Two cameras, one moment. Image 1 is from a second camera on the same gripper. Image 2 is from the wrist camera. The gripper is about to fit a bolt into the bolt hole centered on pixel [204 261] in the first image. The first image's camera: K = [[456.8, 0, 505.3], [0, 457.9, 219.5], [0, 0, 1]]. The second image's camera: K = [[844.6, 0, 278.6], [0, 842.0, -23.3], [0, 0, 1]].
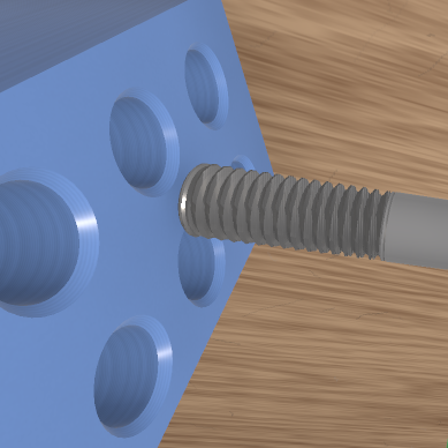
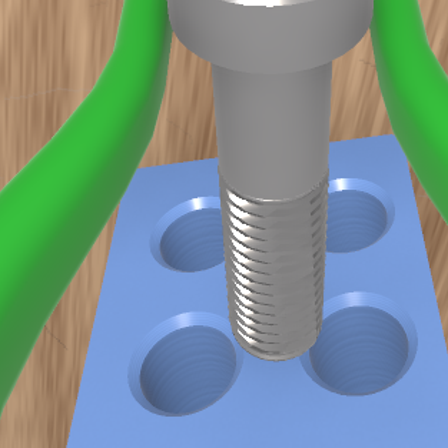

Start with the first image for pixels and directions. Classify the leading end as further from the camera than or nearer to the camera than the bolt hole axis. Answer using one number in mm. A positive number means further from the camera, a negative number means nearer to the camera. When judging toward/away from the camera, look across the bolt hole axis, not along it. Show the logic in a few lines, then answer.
The first image: leading end at (198, 199), bolt hole at (204, 261)
The second image: leading end at (276, 319), bolt hole at (357, 340)
Let g be the gap along the axis, d the offset away from the first image's camera, and s the offset downward in the first image
s ≈ -16.7 mm
In the first image it looks -0.8 mm out along the axis: 0.9 g + 0.44 d + 0.03 s = -0.8
In the second image it looks -15.9 mm across the axis (right is positive): 0.64 d + 0.77 s = -15.9
Solving: g = 2.0 mm, d = -4.8 mm
=> -4.8

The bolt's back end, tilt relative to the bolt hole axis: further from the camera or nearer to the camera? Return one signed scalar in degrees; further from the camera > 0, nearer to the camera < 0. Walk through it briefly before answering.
If it were straight, the bolt would be seen about 64° from end-on
It's seen about 63° from end-on
Its back end leans 64 - 63 = 1° nearer to the camera, so its leading end points further from the camera
=> -1

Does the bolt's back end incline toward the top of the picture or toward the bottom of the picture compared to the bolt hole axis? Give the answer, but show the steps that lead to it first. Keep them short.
Leading end at (198, 199)
50 mm back along its center line: (391, 226)
If it were straight, that would be at (393, 191)
The difference has a component of 35.5 px toward the bottom of the picture
At about 3.63 px/mm, that's 35.5 / 3.63 = 9.8 mm
Its back end leans asin(9.8 / 50) = 11° that way, so its leading end points toward the top of the picture
=> down
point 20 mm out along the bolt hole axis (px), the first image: (281, 257)
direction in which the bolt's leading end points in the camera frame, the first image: [-0.98, -0.15, -0.13]
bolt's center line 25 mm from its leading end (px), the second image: (274, 244)
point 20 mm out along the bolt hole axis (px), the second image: (344, 272)
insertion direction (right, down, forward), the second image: [0.17, 0.86, 0.48]
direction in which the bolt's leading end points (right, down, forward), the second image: [0.01, 0.81, 0.58]
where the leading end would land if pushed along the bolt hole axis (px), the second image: (277, 325)
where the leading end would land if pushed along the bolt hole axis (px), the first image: (190, 199)

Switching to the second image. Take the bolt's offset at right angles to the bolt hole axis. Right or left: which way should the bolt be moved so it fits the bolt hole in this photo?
right

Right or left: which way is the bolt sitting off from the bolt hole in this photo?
left
